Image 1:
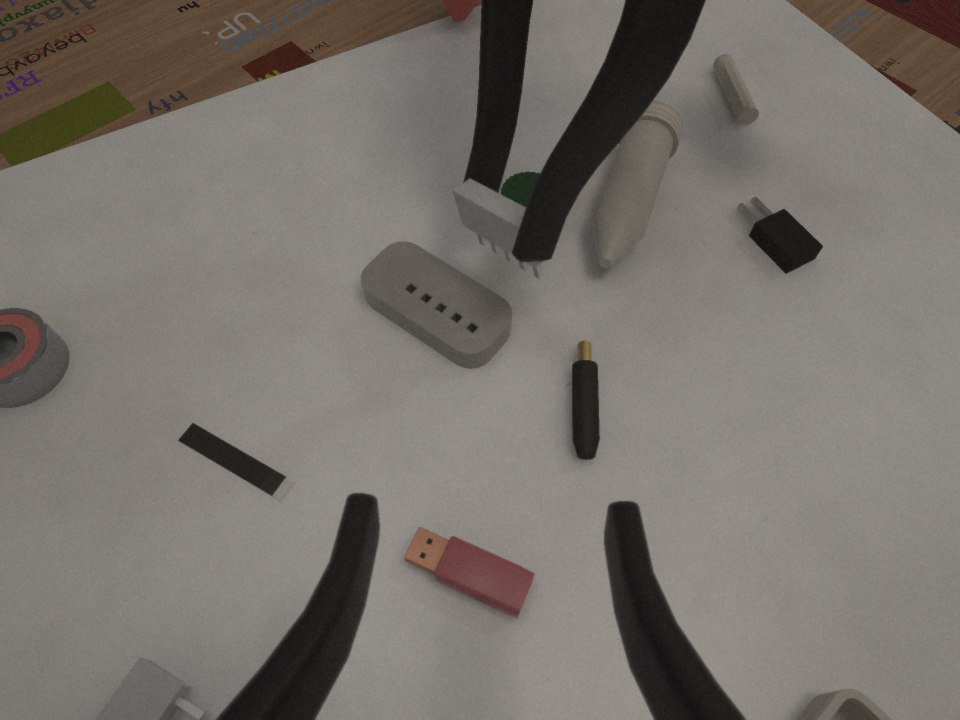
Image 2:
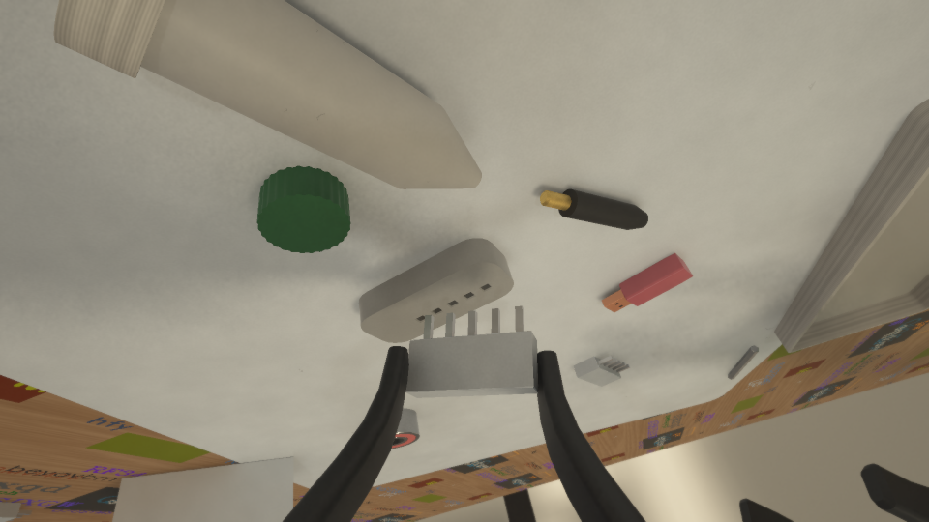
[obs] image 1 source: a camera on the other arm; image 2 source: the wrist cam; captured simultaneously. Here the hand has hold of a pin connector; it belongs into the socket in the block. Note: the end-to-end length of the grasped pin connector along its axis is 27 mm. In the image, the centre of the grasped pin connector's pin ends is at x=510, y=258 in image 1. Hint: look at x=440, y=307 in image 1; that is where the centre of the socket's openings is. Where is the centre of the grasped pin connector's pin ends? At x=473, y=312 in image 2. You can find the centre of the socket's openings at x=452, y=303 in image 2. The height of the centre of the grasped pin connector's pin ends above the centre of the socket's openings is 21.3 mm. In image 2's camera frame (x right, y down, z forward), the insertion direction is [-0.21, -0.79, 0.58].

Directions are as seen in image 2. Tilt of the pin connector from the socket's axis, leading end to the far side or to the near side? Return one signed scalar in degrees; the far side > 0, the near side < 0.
-6

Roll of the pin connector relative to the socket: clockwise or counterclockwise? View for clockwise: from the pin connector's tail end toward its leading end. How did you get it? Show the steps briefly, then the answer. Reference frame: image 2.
Across its leading end, its midline runs from x=426, y=316 to x=522, y=307
Matched to the socket, that would run from x=430, y=319 to x=520, y=303
So it's rolled about 11° clockwise
Final answer: Clockwise

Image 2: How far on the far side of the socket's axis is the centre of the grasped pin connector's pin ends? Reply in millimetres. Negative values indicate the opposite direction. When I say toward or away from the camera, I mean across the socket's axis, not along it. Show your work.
Image 2: leading end at x=473, y=312, socket at x=452, y=303
Image 1: leading end at x=510, y=258, socket at x=440, y=307
Let g be the gap along the axis, d the offset away from image 2's camera, and s the offset to the right in image 2
s ≈ 6.6 mm
In image 2 it looks 4.2 mm out along the axis: 0.86 g + 0.5 d - 0.01 s = 4.2
In image 1 it looks 28.4 mm across the axis (right is positive): -0.92 d + 0.4 s = 28.4
Solving: g = 21.2 mm, d = -28.0 mm
Final answer: -28.0

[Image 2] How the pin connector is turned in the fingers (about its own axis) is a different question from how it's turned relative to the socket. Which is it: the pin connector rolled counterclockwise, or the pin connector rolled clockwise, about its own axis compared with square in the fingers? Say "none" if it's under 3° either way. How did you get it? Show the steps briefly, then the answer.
Across its leading end, its midline runs from x=426, y=316 to x=522, y=307
Square in the fingers, that would run from x=422, y=310 to x=523, y=313
So it's rolled about 18° counterclockwise
Final answer: Counterclockwise
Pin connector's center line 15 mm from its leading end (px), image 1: x=503, y=229
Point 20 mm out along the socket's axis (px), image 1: x=438, y=277
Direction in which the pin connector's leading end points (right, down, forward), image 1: [0.21, 0.63, 0.75]
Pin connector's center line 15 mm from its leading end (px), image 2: x=471, y=355
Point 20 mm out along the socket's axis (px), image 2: x=462, y=347
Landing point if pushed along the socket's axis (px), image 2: x=460, y=262
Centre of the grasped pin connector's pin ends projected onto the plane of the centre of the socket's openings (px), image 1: x=508, y=291
